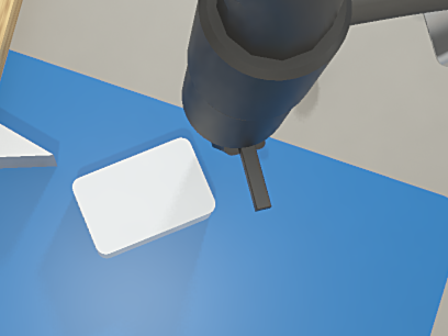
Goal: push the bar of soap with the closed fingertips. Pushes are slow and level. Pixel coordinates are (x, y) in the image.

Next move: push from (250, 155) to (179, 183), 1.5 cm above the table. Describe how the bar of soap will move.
It slides along with almost no turn.
